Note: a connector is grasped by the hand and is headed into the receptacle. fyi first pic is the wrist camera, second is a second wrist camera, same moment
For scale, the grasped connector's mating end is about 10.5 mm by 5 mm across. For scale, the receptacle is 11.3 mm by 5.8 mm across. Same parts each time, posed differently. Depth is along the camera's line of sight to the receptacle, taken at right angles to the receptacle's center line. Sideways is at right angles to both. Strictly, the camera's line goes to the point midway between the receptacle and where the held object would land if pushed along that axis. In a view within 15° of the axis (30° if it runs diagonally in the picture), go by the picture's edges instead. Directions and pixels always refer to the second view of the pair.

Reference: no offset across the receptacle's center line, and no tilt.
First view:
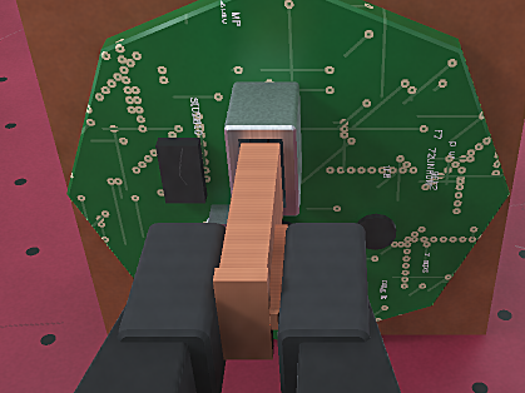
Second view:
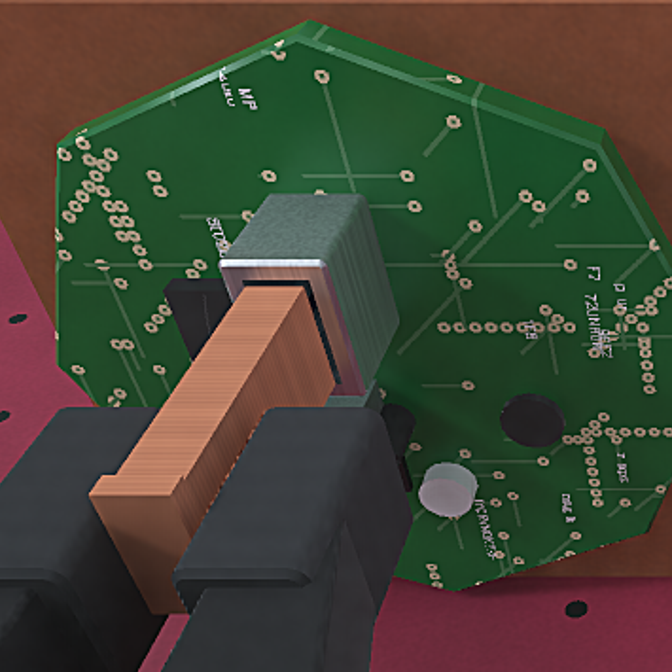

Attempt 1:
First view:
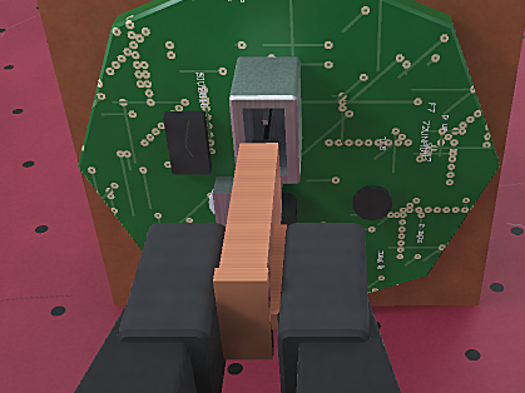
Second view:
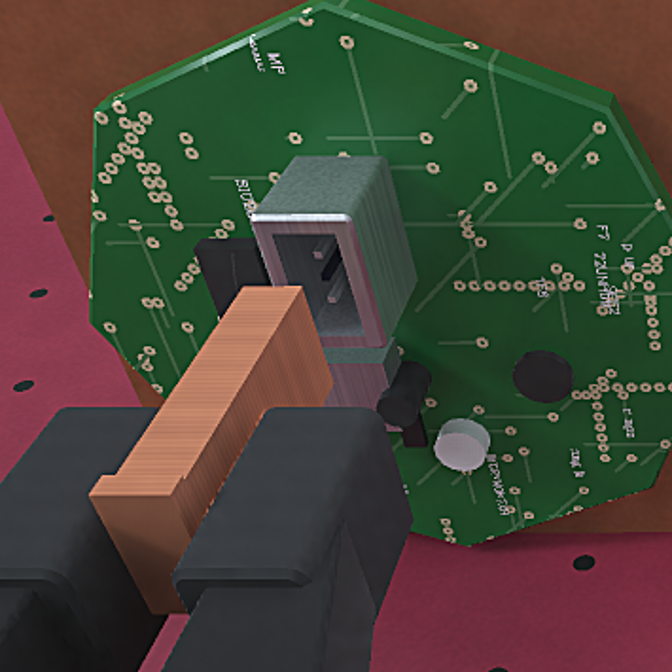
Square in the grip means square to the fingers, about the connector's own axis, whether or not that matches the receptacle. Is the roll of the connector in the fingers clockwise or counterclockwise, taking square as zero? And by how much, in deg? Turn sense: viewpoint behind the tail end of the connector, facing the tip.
0 degrees
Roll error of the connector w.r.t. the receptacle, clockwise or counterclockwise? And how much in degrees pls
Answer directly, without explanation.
0 degrees
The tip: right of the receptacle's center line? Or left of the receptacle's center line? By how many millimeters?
0.0 mm
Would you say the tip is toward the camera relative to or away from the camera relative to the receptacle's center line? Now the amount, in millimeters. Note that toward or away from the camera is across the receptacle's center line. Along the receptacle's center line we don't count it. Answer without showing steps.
0.0 mm
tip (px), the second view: (291, 334)
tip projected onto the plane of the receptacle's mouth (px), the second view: (319, 286)

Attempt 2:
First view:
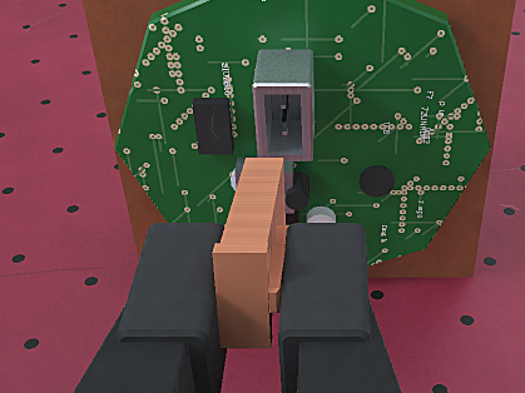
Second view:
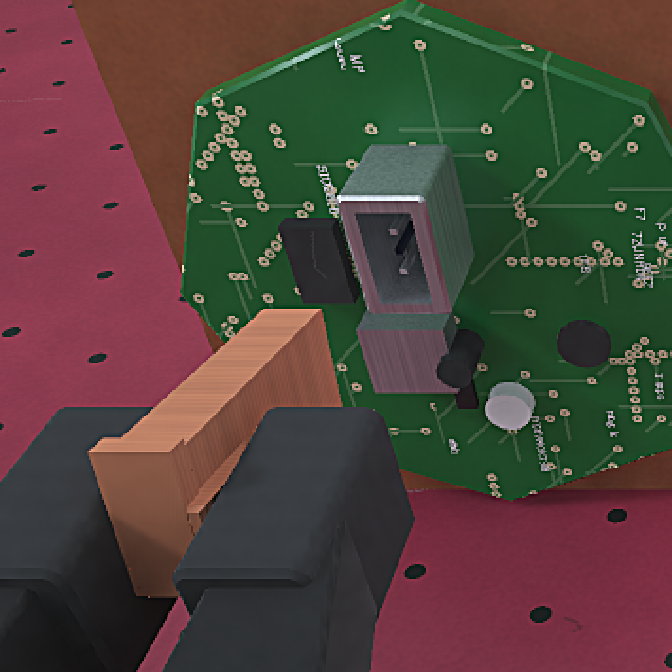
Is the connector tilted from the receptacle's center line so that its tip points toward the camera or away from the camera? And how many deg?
9 degrees away
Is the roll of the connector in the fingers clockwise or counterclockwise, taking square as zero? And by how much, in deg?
0 degrees
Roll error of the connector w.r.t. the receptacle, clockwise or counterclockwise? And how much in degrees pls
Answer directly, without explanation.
0 degrees
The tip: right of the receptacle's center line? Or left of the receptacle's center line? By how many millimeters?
2.7 mm left
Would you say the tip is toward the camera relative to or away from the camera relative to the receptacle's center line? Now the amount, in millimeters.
2.0 mm toward
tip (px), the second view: (306, 360)
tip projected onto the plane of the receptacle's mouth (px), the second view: (377, 233)

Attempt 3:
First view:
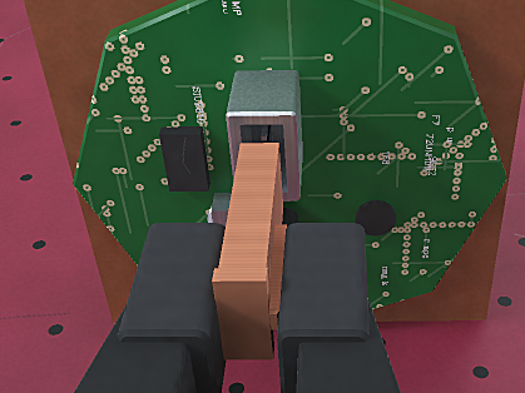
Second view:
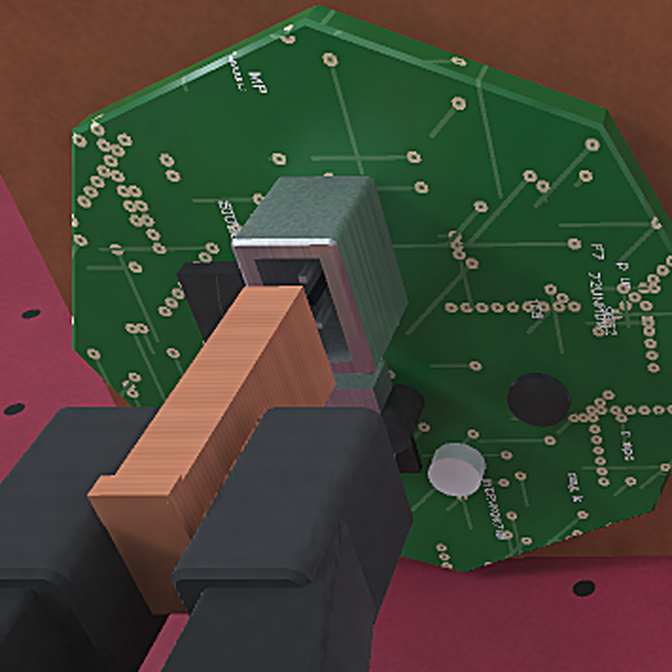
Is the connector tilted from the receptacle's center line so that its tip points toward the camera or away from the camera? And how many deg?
0 degrees
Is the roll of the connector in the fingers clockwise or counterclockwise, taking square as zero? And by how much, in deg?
1 degree counterclockwise
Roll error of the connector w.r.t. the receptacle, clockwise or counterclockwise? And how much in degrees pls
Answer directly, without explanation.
0 degrees
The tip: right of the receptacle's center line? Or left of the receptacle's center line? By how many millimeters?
0.1 mm right
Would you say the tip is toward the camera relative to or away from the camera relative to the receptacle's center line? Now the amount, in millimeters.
0.1 mm away
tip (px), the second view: (292, 334)
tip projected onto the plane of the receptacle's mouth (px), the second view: (305, 313)

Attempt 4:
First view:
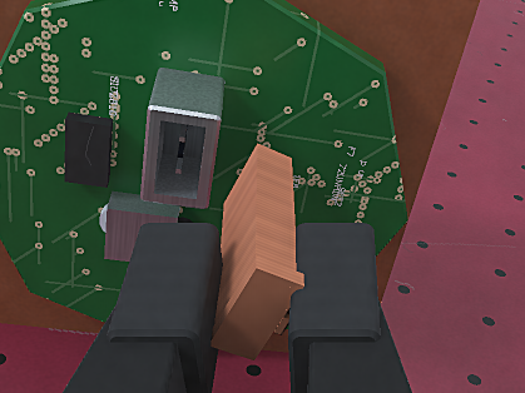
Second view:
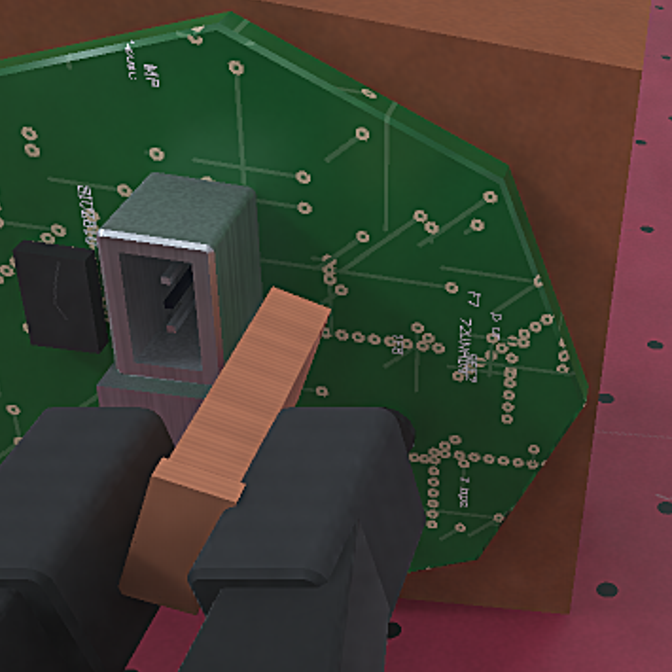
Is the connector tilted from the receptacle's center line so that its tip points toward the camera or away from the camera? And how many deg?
0 degrees
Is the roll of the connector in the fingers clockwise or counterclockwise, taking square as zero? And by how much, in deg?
29 degrees clockwise
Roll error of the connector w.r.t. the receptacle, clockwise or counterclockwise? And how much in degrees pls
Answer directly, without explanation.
17 degrees clockwise
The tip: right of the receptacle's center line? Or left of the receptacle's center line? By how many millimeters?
9.7 mm right
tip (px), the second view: (287, 342)
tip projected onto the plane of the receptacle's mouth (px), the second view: (289, 337)

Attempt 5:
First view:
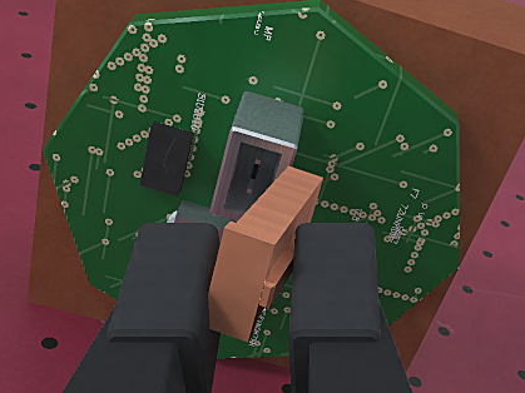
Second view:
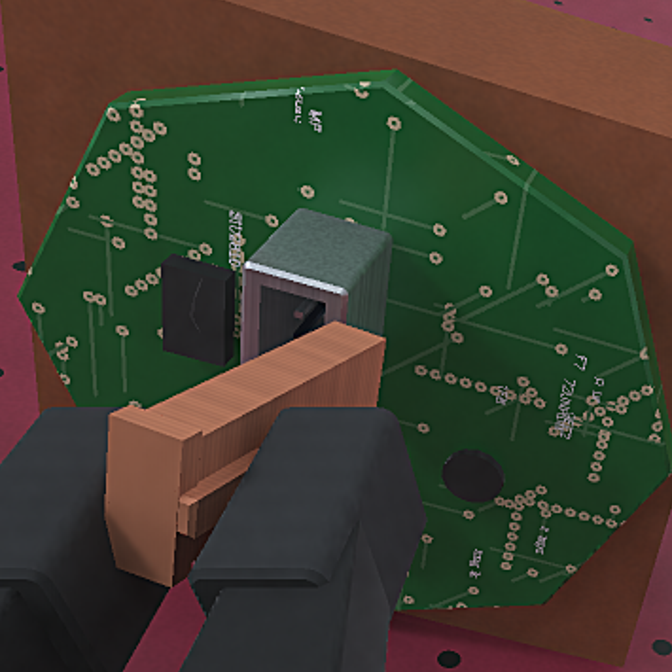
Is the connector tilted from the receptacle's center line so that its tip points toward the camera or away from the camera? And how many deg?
5 degrees away
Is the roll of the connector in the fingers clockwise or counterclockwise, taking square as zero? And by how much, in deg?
16 degrees clockwise
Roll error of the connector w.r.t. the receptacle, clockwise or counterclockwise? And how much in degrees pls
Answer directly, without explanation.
3 degrees counterclockwise
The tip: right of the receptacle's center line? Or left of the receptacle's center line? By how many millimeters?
6.3 mm right
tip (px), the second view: (355, 381)
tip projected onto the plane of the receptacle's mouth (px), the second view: (364, 368)
